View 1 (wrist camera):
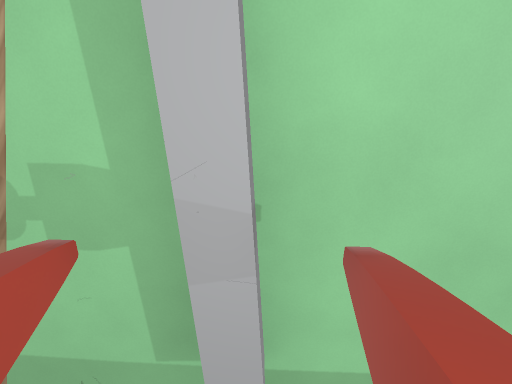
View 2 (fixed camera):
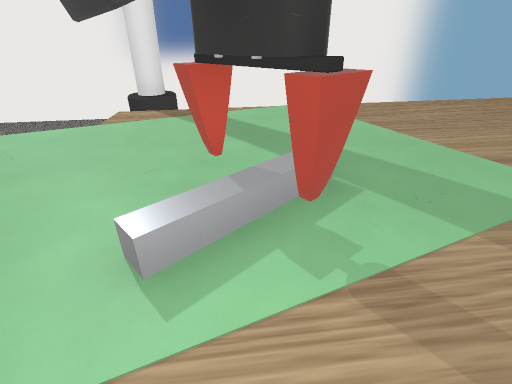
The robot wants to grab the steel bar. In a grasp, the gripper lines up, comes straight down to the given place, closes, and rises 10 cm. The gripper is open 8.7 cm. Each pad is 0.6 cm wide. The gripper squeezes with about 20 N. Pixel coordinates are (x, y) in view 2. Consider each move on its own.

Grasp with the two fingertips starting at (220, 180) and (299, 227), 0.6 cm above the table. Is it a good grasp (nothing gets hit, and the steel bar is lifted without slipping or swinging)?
Yes.

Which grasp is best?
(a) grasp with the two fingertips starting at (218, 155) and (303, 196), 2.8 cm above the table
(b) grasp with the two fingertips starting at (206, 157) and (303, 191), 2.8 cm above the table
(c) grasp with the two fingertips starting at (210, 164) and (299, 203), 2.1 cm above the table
(c)

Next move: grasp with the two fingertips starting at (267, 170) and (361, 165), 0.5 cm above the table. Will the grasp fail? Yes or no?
Yes

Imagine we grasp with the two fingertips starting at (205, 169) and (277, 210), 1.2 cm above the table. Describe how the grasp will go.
It's held firmly, and lifts cleanly.

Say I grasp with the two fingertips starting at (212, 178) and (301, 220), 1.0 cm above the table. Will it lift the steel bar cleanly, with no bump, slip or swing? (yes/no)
yes

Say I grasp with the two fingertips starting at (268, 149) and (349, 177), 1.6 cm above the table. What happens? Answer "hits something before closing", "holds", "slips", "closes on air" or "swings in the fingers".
swings in the fingers

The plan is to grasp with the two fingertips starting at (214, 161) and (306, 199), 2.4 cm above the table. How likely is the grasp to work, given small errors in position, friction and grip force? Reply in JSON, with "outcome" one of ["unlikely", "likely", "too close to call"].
{"outcome": "too close to call"}

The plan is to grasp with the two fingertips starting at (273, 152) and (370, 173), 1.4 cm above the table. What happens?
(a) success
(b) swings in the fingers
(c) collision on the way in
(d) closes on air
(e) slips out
b

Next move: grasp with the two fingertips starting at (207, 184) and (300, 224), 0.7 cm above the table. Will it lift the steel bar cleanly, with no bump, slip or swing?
Yes

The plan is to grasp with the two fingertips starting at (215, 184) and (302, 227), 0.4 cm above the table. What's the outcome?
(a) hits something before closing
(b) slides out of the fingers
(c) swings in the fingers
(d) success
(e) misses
d
